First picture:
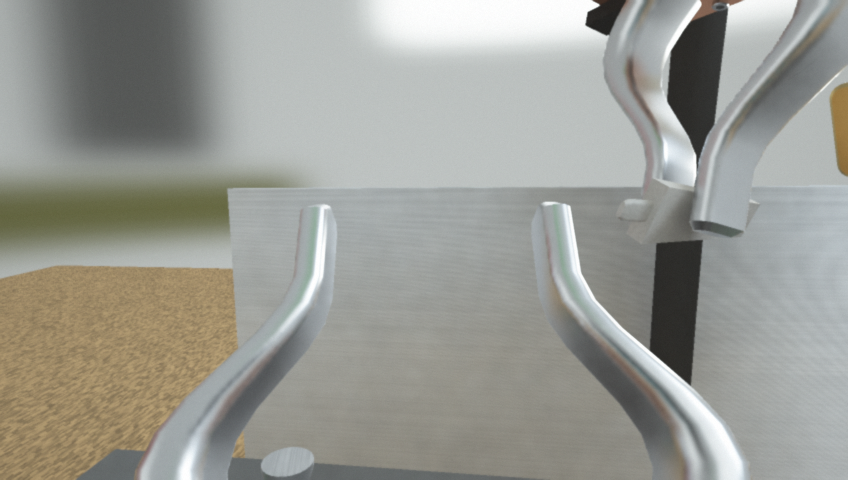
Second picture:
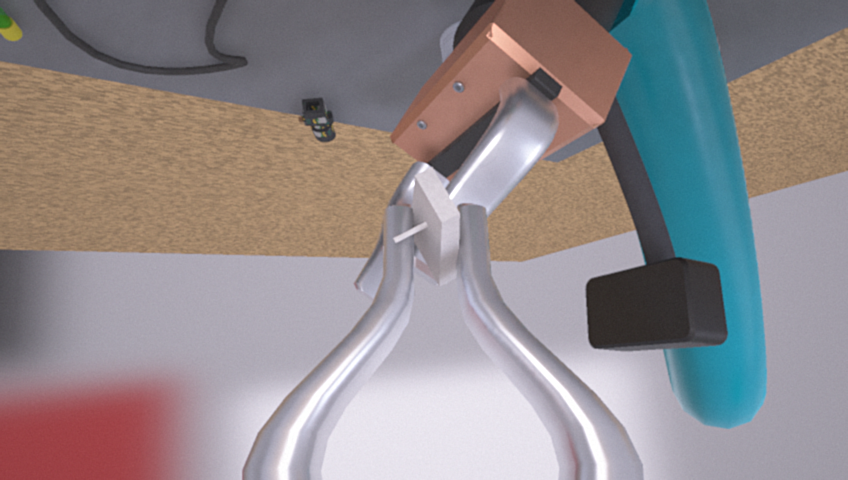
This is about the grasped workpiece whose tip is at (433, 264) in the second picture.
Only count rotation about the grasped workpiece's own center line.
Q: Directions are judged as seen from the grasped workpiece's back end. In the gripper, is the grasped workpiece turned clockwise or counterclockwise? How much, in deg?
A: 27° counterclockwise
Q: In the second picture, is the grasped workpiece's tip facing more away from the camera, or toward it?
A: Away
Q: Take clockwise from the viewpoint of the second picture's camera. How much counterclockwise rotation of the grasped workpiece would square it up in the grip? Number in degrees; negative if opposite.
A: -27
